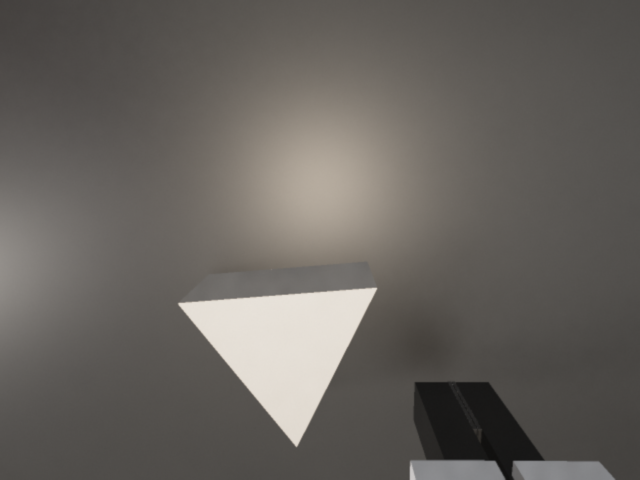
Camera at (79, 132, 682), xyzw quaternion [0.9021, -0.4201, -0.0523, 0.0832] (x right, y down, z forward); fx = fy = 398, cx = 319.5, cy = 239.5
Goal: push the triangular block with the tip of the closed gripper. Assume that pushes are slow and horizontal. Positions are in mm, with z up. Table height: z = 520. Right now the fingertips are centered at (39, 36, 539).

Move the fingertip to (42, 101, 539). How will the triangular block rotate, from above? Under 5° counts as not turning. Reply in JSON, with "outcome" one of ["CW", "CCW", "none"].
{"outcome": "CCW"}

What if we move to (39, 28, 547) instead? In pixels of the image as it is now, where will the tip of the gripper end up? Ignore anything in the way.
(470, 423)
